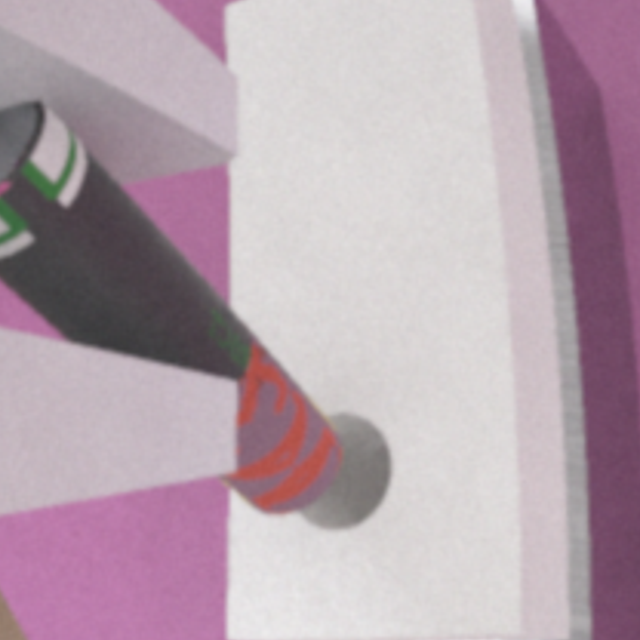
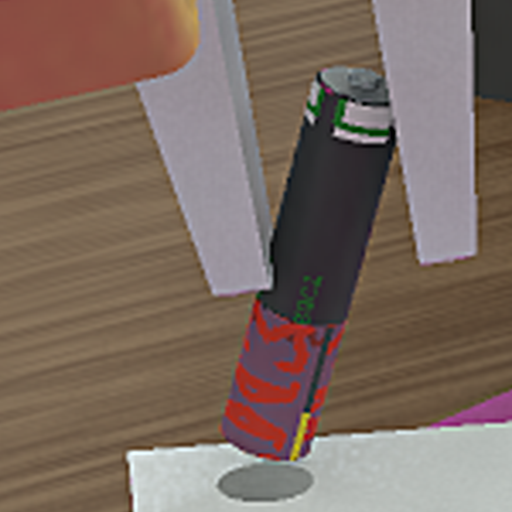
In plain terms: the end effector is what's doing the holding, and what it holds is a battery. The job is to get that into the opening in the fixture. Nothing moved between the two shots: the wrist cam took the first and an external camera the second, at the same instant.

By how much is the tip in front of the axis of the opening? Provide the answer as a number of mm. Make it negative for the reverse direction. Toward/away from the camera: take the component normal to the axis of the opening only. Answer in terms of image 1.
-2.8

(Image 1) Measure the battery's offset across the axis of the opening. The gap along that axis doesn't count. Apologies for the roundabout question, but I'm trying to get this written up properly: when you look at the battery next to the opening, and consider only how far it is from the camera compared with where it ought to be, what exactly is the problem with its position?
It's too far from the camera

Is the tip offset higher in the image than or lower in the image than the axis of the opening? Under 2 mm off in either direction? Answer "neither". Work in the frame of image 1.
neither

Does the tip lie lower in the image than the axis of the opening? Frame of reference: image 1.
Yes

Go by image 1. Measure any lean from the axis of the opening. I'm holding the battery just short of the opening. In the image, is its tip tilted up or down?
Down

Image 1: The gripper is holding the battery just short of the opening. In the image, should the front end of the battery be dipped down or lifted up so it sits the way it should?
up
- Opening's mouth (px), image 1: [338, 471]
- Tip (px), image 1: [290, 464]
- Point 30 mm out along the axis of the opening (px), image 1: [137, 399]
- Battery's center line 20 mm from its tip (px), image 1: [175, 346]
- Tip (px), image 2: [264, 441]
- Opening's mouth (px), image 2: [265, 482]
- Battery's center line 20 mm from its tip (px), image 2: [308, 283]
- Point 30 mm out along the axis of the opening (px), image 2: [251, 233]
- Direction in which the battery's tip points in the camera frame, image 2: [-0.21, 0.86, 0.46]
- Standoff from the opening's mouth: 3.8 mm
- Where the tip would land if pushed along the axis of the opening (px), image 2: [266, 472]
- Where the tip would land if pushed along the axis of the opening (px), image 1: [310, 471]
